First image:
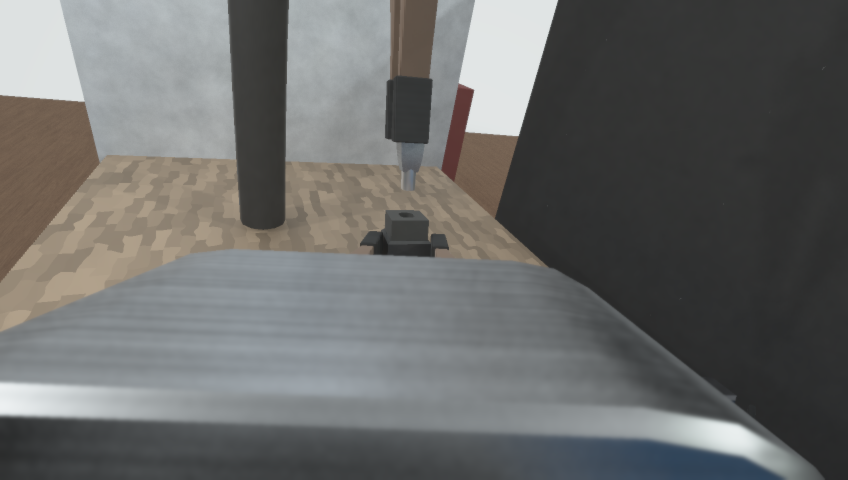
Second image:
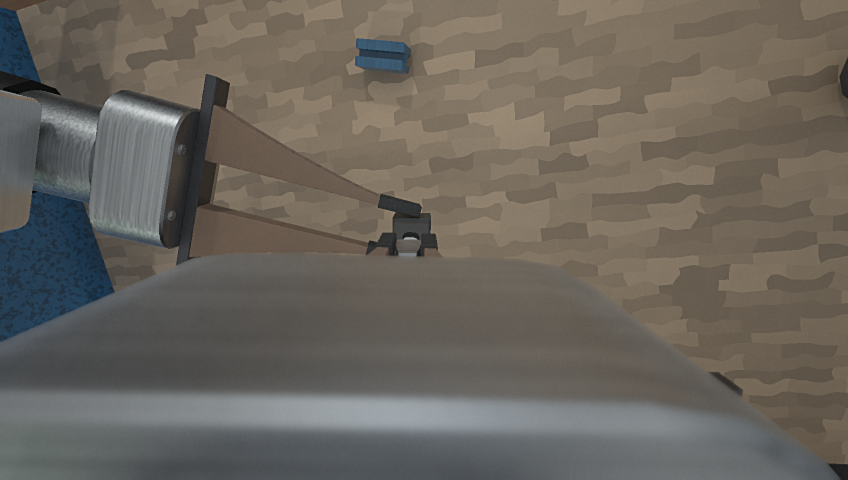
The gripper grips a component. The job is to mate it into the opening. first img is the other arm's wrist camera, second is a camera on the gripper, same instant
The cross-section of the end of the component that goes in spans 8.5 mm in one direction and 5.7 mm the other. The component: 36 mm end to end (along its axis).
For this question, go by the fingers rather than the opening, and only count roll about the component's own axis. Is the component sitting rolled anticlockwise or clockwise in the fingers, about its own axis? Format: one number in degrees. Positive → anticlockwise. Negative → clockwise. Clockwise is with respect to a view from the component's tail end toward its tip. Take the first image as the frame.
0
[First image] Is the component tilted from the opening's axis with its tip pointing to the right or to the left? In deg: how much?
0°
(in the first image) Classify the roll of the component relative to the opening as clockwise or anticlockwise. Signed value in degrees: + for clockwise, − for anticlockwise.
0
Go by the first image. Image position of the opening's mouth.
(406, 215)
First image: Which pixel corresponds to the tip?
(407, 189)
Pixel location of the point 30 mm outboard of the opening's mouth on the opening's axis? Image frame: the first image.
(410, 148)
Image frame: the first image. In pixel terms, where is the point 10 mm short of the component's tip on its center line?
(408, 167)
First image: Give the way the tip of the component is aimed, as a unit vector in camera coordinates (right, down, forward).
[-0.07, 0.95, 0.30]
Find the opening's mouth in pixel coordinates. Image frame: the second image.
(410, 238)
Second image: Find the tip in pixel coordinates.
(410, 242)
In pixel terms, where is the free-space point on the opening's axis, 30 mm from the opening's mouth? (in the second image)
(408, 250)
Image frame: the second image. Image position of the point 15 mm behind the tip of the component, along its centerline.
(409, 249)
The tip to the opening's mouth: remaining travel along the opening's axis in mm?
12 mm
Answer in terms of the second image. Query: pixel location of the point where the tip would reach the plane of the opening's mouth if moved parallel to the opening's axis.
(411, 238)
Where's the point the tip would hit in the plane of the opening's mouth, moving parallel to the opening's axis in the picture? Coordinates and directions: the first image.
(406, 215)
